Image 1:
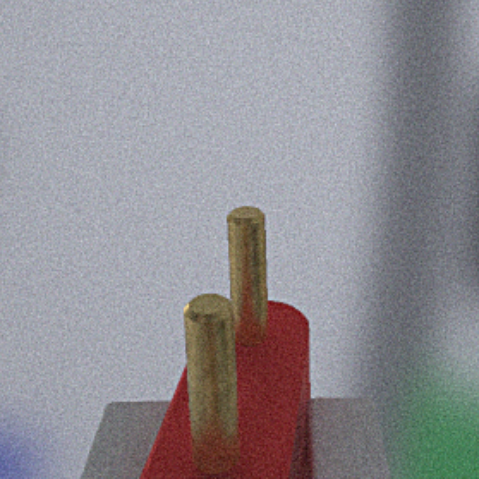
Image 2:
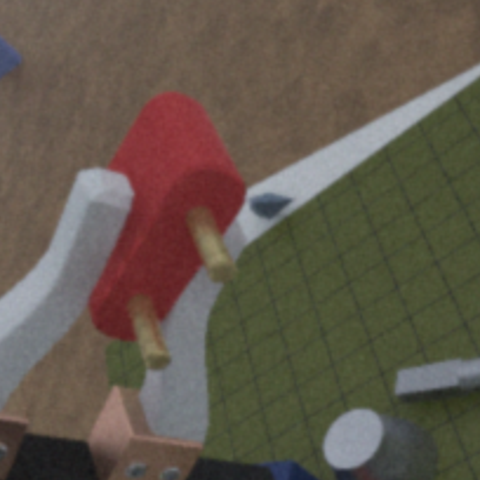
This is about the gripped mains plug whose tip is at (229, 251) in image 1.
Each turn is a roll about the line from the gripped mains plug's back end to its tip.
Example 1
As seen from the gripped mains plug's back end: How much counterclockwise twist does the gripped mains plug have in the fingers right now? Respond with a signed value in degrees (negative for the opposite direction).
8

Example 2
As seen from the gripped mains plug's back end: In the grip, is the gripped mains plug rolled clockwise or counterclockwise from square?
Counterclockwise

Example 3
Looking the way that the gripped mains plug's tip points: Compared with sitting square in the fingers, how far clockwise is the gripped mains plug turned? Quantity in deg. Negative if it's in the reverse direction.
-8

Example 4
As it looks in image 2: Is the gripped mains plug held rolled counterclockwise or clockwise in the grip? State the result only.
Clockwise
